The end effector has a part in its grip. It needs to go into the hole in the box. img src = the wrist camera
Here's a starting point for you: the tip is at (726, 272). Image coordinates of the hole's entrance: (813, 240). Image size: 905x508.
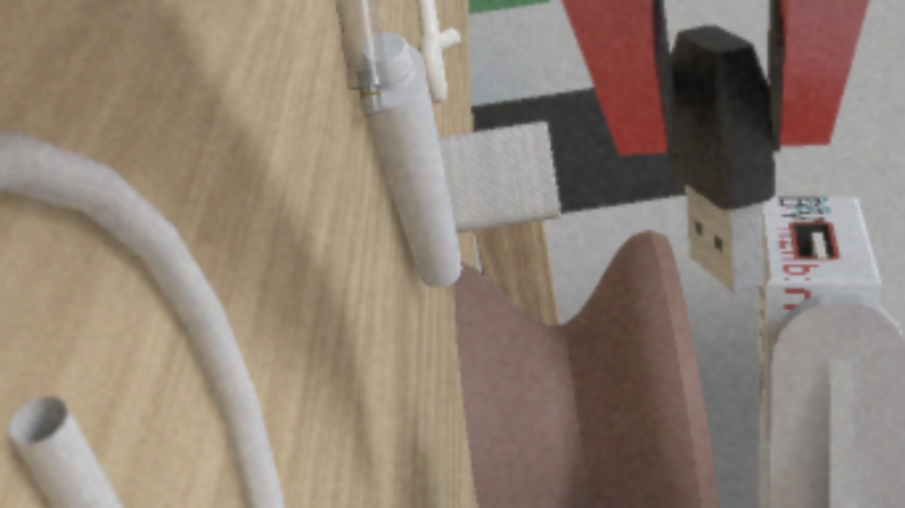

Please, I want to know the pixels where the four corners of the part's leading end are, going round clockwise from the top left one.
(689, 258), (719, 250), (765, 285), (733, 294)
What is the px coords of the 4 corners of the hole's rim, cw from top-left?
(793, 223), (827, 223), (835, 258), (799, 258)
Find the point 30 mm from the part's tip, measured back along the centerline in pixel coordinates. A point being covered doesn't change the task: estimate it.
(715, 49)
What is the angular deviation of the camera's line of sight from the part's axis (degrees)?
63.5°
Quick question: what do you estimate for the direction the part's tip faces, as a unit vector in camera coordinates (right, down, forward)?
[0.09, 0.94, 0.34]
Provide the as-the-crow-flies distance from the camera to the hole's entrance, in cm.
21.4 cm
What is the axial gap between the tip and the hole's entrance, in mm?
8 mm
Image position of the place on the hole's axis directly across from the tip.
(814, 191)
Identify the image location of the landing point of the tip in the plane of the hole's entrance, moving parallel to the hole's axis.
(726, 326)
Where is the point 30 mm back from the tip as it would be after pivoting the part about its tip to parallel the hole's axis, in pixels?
(724, 47)
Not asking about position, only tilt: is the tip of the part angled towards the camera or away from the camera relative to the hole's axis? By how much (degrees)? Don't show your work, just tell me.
Away, 1.6°
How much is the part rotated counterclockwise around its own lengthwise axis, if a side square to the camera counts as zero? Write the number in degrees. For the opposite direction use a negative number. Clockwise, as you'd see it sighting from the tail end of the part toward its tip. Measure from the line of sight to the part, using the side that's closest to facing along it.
27.6
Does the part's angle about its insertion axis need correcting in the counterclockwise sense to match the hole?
No.
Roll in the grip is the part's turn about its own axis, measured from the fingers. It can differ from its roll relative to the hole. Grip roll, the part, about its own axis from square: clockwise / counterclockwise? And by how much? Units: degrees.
Counterclockwise, 27.7°
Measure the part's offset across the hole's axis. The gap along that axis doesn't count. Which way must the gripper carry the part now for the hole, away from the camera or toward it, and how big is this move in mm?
Away from the camera, 28 mm.
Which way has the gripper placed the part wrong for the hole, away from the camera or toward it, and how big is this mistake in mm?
Toward the camera, 28 mm.
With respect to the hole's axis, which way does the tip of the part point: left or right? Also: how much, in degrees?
Right, 2.0°
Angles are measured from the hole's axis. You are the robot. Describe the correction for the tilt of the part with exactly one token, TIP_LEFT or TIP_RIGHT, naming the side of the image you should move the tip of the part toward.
TIP_LEFT
